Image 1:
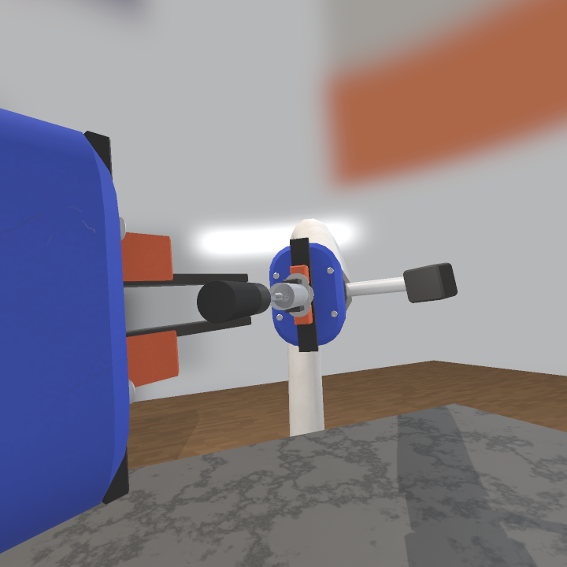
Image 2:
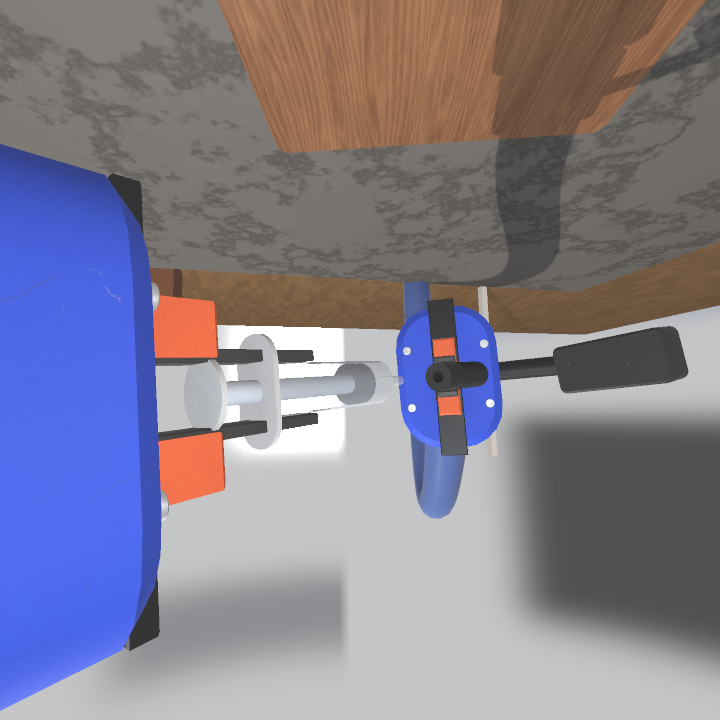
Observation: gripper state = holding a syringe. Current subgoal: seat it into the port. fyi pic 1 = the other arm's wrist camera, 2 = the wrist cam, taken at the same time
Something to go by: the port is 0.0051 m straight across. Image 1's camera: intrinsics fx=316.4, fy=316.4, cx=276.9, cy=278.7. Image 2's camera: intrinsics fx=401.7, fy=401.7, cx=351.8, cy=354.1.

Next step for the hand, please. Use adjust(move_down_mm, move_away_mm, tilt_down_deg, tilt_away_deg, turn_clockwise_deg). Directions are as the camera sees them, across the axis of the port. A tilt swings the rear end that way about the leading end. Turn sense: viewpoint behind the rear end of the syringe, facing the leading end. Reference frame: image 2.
adjust(0.0, 0.0, 0, 0, 0)
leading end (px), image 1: x=273, y=297
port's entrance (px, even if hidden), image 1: x=256, y=298
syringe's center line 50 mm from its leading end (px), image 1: x=293, y=295
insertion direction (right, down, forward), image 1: [-0.25, -0.03, -0.97]
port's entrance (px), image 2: x=438, y=377
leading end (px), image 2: x=400, y=380
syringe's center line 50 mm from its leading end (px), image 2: x=300, y=387
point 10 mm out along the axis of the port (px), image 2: x=425, y=378
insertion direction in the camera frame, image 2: [0.67, 0.00, 0.74]
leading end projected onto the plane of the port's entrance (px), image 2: x=438, y=377
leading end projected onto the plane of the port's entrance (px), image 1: x=256, y=298
